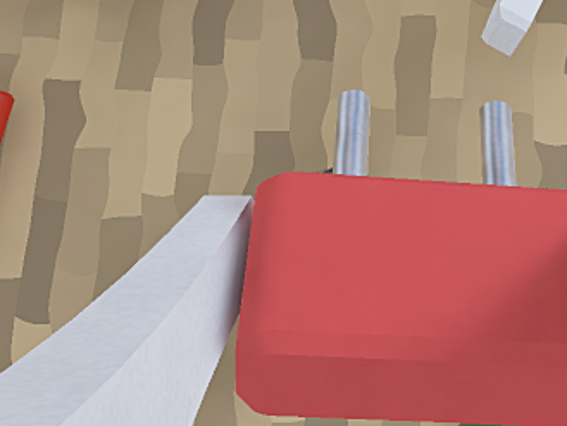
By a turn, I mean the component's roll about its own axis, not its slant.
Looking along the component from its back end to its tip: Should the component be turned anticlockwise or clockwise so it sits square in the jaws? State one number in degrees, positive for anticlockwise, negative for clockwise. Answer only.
9

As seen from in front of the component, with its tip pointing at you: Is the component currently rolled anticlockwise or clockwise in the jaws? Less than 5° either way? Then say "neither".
Anticlockwise

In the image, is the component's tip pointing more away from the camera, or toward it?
Away
